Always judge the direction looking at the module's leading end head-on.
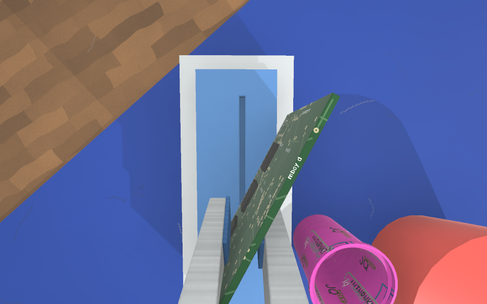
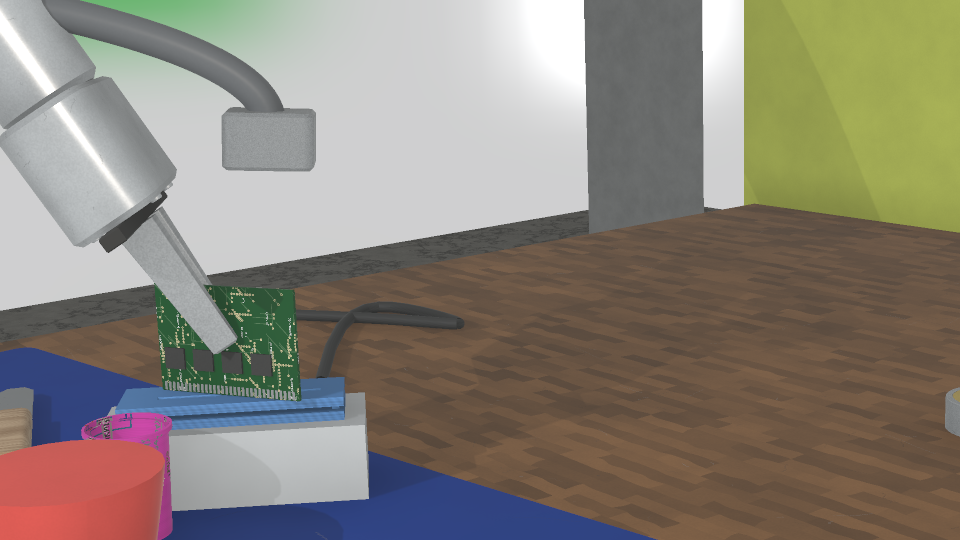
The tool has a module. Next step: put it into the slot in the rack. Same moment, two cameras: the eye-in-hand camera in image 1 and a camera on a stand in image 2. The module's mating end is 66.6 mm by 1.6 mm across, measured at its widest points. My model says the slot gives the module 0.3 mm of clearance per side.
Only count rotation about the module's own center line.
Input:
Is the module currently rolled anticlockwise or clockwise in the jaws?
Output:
Anticlockwise
